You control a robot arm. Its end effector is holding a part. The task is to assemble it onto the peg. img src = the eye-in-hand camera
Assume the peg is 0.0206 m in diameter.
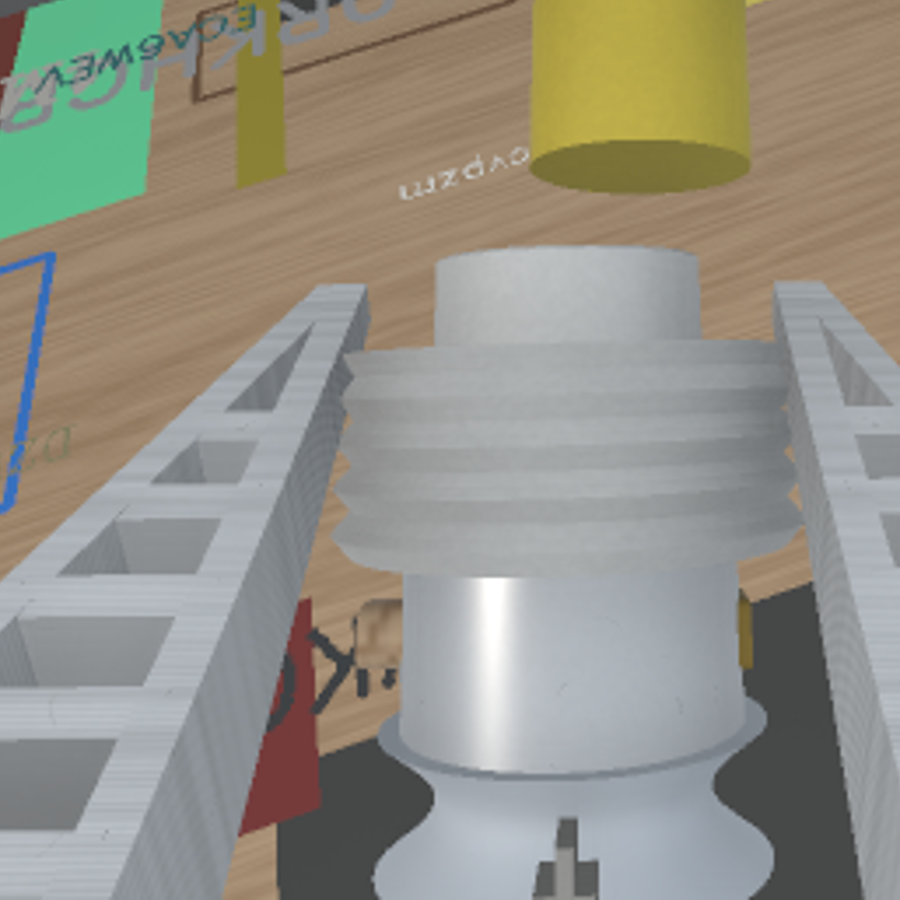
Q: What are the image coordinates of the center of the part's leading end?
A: [568, 260]
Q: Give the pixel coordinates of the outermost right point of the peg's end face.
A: [751, 169]
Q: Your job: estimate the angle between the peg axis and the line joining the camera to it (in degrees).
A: 76°
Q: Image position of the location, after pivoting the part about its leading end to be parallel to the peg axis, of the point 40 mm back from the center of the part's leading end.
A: [563, 734]
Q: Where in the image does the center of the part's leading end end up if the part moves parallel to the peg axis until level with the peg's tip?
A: [568, 182]
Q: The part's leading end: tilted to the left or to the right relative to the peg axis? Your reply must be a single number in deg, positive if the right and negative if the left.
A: -1
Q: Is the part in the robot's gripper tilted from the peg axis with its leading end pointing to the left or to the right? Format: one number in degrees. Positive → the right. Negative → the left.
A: -1
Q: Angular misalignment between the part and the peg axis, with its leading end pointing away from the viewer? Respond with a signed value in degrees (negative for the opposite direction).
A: -4
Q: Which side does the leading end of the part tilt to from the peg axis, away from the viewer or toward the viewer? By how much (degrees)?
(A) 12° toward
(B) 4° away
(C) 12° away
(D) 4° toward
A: D
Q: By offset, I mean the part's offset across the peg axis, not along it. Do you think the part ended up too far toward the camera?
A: No
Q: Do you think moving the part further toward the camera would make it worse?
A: No
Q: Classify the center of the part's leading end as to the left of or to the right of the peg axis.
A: left
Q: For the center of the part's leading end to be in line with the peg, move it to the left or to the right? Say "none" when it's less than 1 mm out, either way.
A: right
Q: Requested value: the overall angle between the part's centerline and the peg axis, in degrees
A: 4°
